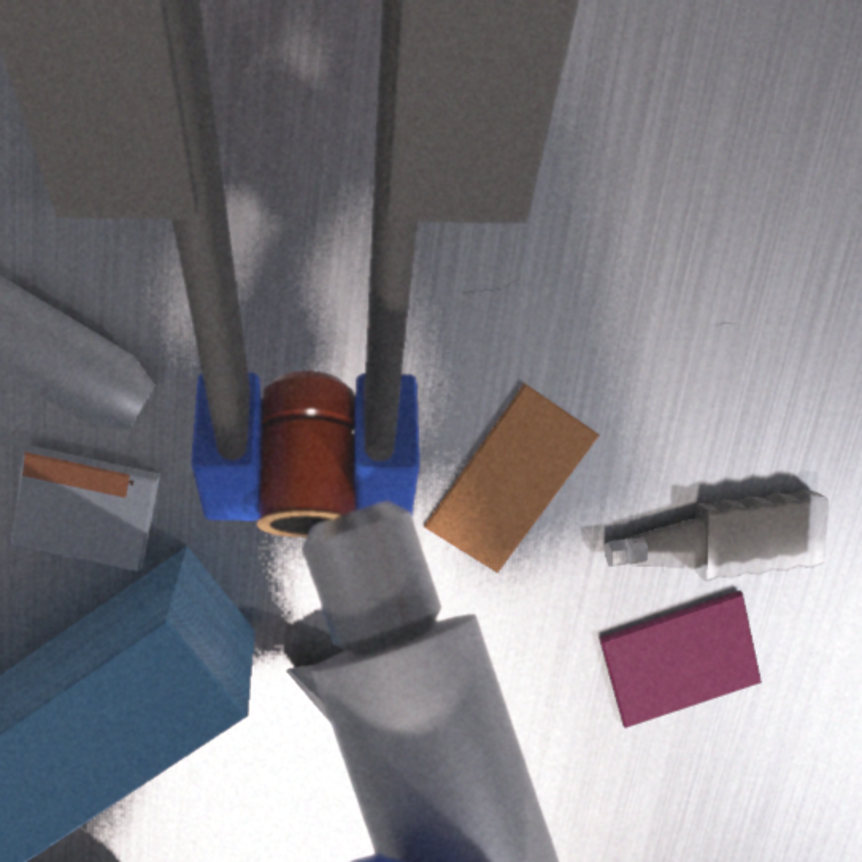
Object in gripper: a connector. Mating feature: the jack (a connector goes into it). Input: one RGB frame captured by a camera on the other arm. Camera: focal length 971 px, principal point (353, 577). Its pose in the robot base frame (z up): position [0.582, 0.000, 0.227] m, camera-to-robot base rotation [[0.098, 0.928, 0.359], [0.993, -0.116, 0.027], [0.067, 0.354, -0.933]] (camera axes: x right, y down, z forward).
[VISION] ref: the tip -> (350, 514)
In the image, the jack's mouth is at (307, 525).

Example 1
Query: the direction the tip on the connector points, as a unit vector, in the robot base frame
[-0.92, -0.21, -0.34]
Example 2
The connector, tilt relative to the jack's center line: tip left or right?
left
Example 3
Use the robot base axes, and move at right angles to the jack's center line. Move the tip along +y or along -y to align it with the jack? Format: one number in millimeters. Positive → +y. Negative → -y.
-7
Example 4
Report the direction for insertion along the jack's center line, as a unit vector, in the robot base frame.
[-0.83, 0.12, -0.54]
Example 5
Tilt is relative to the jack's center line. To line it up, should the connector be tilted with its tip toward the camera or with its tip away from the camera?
Tilt it 13° with its tip away from the camera.
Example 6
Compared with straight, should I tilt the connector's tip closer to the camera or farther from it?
Farther from the camera.
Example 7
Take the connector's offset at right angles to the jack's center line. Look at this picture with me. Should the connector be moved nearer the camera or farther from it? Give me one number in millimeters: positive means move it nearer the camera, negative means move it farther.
-54 mm
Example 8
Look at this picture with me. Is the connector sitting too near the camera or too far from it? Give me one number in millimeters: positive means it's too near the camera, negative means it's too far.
+54 mm
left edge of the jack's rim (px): (269, 524)
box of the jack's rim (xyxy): [269, 515, 344, 534]
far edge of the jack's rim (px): (307, 534)
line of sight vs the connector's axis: 88 degrees
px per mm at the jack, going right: 6.2
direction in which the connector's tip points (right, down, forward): [-0.32, -0.95, -0.02]
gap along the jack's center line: 13 mm
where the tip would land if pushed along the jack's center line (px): (350, 393)
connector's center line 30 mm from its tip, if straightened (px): (349, 811)
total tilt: 23 degrees
